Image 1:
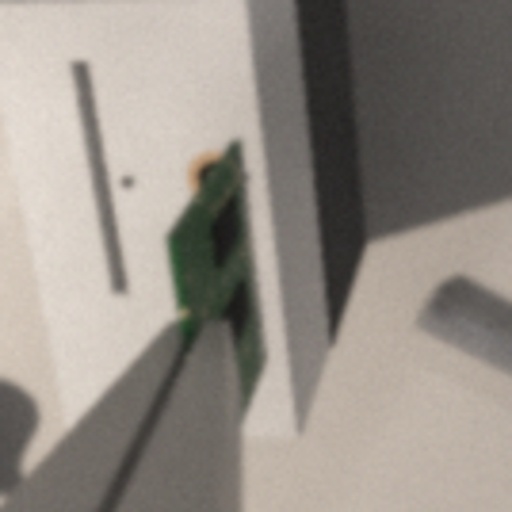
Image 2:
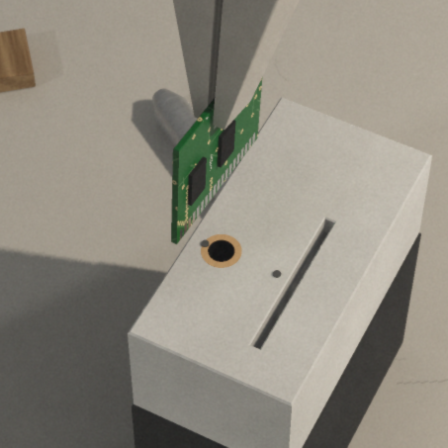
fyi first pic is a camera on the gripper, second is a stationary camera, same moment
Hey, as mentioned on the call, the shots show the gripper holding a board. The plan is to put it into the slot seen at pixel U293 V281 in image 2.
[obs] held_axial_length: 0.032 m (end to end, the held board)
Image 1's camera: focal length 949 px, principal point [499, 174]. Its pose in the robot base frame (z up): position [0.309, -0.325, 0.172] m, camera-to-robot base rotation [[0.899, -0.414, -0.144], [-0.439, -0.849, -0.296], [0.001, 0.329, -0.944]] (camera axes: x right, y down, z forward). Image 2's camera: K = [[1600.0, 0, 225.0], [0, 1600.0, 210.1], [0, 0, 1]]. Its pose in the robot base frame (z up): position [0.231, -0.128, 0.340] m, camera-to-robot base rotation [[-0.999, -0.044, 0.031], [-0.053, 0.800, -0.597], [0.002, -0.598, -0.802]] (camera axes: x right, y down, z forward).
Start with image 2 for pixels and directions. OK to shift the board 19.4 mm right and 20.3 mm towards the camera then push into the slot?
No. Tilt the board's tail end 2.0° left and 4.2° towards the camera, pivoting on its leading end. Then make that move, and push it straight in.
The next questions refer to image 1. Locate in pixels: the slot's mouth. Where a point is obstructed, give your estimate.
[101, 182]
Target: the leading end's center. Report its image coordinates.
[250, 254]
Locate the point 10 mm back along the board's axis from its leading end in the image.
[235, 286]
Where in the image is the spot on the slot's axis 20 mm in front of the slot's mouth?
[47, 228]
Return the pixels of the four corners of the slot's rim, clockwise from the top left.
[71, 62], [87, 62], [128, 293], [114, 293]
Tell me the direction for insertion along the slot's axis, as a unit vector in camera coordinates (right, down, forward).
[0.00, -0.33, 0.94]
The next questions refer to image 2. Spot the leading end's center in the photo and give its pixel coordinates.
[215, 189]
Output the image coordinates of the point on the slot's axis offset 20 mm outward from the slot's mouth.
[296, 232]
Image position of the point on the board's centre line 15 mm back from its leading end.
[217, 146]
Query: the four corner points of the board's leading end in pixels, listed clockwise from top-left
[251, 136], [257, 139], [177, 244], [171, 242]
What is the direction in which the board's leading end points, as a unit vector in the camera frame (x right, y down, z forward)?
[-0.04, 0.65, 0.76]
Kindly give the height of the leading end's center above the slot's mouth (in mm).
9.0
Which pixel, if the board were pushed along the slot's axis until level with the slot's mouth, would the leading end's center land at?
[215, 211]
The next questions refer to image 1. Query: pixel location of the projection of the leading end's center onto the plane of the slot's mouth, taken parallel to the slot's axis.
[263, 233]
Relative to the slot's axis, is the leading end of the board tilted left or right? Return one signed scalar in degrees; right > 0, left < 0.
-0.1
